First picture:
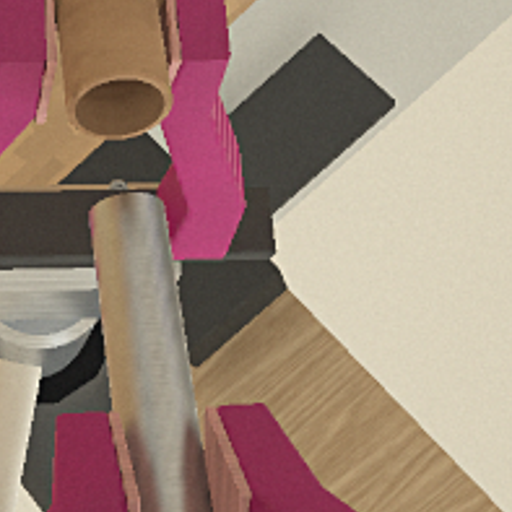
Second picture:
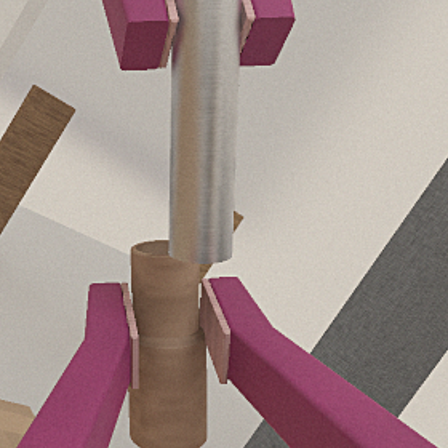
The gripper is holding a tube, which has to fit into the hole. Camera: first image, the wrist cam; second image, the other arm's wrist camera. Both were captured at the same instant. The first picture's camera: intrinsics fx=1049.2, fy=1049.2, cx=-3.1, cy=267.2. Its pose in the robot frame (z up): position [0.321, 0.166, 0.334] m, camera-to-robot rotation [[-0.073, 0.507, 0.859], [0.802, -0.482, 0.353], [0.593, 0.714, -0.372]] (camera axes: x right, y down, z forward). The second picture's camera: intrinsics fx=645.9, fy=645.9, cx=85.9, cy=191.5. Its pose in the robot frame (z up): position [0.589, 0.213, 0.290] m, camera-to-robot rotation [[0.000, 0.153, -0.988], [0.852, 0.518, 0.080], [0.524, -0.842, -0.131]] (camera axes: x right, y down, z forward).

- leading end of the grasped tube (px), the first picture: (126,212)
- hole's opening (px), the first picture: (119,108)
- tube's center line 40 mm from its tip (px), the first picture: (159,445)
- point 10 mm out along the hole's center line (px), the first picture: (126,163)
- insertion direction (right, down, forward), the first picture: [-0.05, -0.86, 0.51]
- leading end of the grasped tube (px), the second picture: (200,253)
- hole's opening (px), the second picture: (164,247)
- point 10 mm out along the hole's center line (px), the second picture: (163,205)
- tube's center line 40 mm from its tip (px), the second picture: (205,47)
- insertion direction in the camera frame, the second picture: [0.04, 0.99, 0.15]
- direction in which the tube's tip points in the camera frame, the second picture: [0.01, 0.98, 0.22]
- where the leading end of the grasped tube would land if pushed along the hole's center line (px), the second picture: (200,272)
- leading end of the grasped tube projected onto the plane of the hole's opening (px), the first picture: (124,192)

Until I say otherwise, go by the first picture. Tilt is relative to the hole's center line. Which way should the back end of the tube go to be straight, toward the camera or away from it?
Toward the camera, by 4.0°.

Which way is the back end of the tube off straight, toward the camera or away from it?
Away from the camera, by 4.0°.

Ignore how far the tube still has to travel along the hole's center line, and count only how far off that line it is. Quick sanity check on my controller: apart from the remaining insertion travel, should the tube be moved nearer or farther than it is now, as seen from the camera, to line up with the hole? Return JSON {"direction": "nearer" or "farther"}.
{"direction": "nearer"}

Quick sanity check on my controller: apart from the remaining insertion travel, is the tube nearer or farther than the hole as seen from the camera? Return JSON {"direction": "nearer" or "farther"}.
{"direction": "farther"}

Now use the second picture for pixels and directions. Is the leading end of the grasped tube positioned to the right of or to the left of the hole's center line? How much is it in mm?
right, 7.6 mm

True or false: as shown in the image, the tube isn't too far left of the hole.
True
